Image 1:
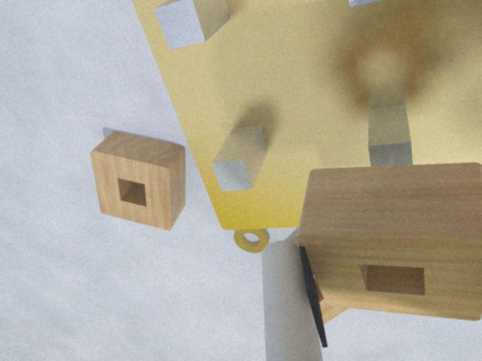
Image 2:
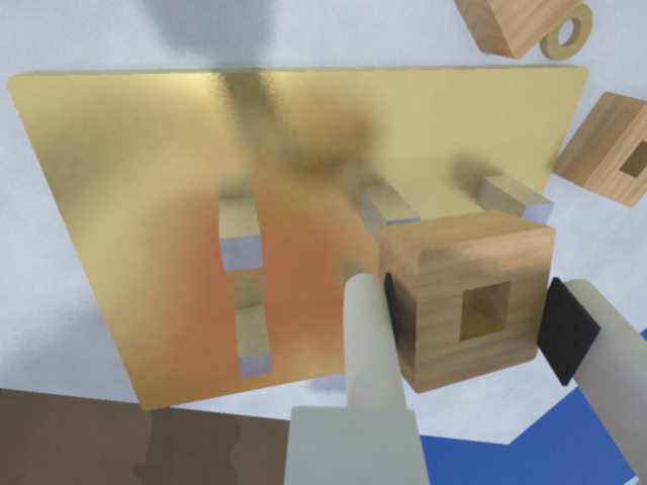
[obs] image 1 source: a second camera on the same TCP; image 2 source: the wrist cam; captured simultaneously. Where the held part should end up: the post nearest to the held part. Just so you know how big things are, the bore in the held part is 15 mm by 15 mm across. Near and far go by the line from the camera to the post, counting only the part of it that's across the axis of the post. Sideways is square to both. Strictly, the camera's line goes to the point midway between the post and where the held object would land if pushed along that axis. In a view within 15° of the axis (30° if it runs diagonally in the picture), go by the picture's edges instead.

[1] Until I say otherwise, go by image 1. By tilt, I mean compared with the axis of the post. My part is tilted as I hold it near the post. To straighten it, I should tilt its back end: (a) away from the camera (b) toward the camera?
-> b

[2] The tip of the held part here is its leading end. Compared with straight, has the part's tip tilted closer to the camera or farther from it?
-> Closer to the camera.

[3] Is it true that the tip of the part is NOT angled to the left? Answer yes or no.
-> yes

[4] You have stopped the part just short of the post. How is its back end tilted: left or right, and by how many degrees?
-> Left, 4°

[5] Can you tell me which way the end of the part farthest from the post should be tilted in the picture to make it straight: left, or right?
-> Right
